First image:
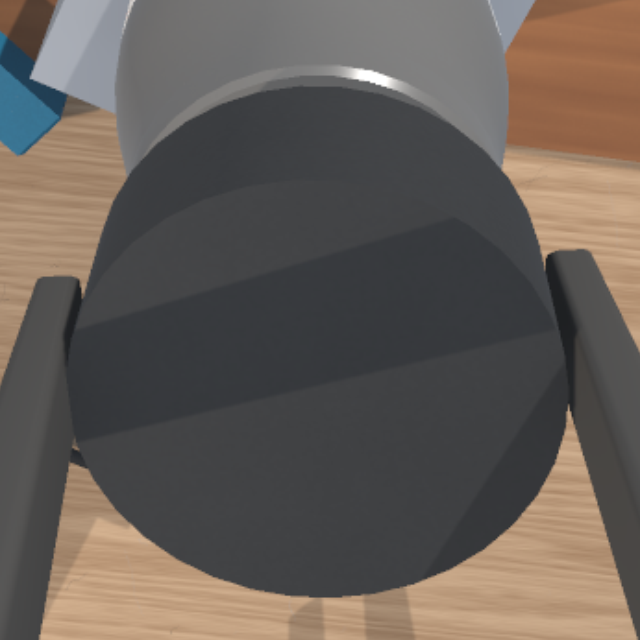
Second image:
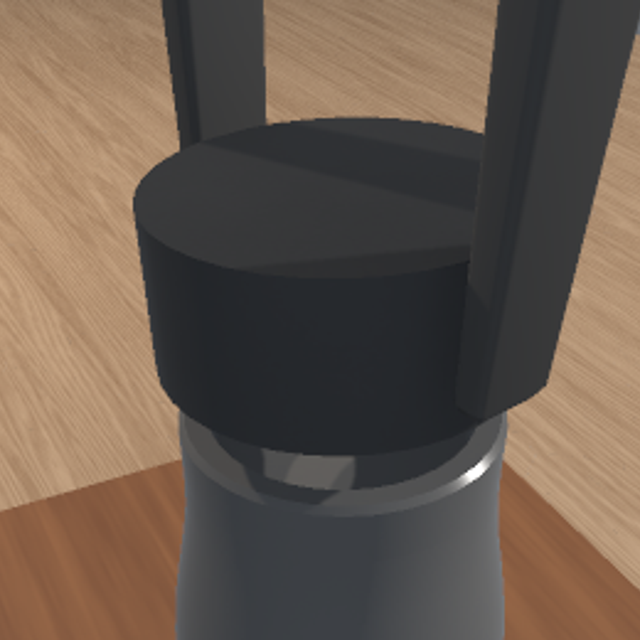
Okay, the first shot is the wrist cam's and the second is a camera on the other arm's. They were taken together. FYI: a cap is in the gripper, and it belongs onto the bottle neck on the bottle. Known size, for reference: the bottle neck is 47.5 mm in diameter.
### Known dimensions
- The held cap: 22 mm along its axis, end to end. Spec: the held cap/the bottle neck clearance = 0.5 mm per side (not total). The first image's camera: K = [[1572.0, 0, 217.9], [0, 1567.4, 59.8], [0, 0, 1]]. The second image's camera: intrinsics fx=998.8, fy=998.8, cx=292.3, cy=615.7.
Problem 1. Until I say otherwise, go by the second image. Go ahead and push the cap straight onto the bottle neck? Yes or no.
Yes. It's lined up and straight, so push it straight on.
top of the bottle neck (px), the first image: (316, 247)
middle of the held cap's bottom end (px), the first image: (317, 287)
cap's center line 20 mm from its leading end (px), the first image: (314, 388)
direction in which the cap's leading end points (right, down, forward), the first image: [0.07, -0.39, 0.92]
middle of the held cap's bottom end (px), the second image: (342, 351)
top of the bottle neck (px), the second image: (341, 406)
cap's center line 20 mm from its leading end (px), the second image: (342, 205)
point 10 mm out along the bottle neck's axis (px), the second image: (342, 343)
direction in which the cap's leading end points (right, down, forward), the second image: [0.04, 0.72, 0.69]
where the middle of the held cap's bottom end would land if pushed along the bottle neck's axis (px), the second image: (341, 406)
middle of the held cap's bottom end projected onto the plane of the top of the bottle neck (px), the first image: (316, 247)
